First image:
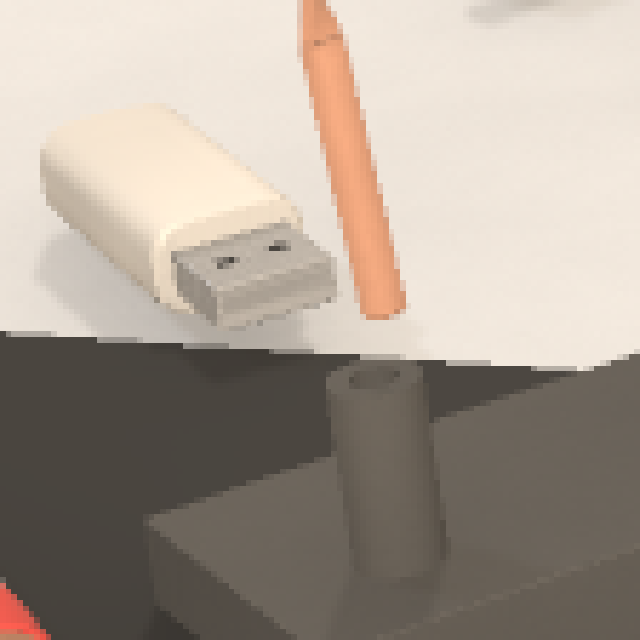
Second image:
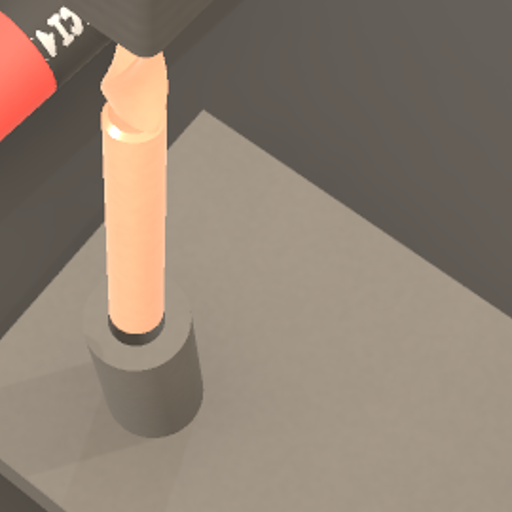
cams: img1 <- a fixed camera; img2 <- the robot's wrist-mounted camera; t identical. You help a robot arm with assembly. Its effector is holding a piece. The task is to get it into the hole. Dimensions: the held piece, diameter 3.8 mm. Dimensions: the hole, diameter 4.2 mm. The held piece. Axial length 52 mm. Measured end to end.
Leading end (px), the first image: [385, 314]
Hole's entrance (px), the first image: [373, 377]
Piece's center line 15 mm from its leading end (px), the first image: [343, 136]
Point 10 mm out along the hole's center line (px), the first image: [356, 263]
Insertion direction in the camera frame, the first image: [0.13, 0.94, 0.30]
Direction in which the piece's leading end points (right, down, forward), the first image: [0.22, 0.96, 0.17]
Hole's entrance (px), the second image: [136, 319]
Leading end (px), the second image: [136, 312]
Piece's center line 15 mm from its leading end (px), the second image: [135, 192]
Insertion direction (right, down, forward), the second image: [0.11, 0.36, 0.93]
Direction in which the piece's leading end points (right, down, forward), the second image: [0.02, 0.48, 0.88]
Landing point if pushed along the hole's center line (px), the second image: [143, 340]
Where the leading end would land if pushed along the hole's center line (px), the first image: [394, 376]

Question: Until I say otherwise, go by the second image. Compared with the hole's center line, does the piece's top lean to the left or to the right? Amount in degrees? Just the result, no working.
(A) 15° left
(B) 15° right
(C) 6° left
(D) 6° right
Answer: D

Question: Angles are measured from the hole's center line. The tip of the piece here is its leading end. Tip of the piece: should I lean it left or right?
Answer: Right.

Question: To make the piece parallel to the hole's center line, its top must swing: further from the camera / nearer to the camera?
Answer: Nearer

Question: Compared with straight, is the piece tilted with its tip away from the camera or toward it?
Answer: It's tilted with its tip toward the camera.

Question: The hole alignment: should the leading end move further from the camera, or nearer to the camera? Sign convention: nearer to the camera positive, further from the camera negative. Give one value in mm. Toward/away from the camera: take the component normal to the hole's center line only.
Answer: -1.7

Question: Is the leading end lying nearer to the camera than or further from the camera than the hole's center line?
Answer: Nearer

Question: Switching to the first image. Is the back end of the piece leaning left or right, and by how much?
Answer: Left, 5°
